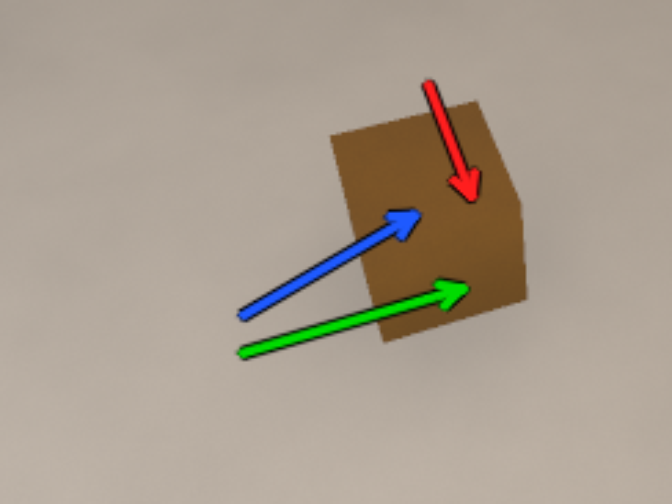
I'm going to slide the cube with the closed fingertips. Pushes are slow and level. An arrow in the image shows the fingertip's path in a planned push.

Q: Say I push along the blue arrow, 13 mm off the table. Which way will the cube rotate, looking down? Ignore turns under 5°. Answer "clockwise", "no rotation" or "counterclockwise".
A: clockwise
